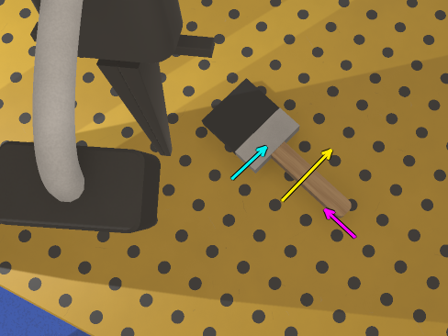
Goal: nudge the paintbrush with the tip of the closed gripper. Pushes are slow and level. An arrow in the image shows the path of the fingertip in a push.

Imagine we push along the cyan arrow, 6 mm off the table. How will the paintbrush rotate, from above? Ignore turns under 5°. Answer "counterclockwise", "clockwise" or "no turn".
no turn
